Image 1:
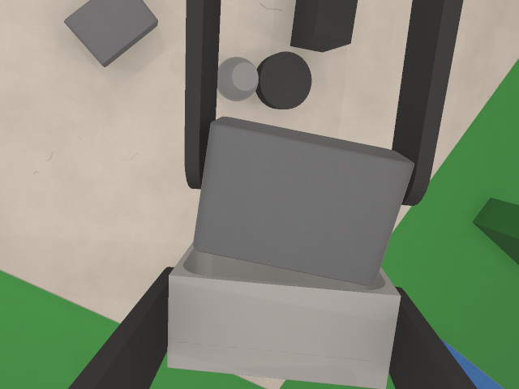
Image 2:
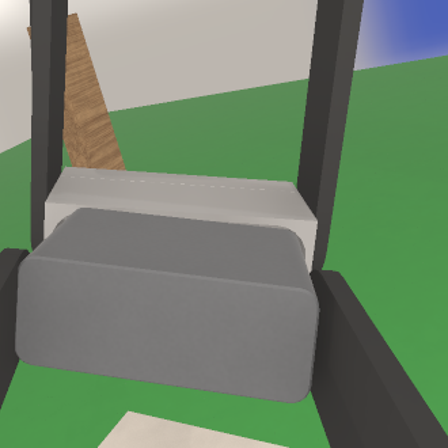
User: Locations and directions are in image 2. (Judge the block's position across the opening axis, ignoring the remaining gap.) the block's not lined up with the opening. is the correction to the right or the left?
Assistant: to the left
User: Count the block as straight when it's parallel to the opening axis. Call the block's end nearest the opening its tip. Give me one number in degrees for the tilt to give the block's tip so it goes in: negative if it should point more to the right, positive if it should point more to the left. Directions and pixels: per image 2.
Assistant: +7°
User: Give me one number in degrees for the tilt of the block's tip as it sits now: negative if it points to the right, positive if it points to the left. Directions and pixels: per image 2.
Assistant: -7°
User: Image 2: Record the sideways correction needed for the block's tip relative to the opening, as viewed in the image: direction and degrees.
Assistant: Left, 7°
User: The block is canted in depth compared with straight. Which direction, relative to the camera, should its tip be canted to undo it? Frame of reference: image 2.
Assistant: Toward the camera
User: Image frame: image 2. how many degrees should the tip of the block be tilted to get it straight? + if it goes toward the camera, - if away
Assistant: +6°
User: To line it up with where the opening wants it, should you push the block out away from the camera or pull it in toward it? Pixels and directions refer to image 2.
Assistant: Push out
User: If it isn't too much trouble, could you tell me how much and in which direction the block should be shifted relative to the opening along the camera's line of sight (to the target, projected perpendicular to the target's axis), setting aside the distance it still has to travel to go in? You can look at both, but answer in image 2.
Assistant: 6.1 mm away from the camera
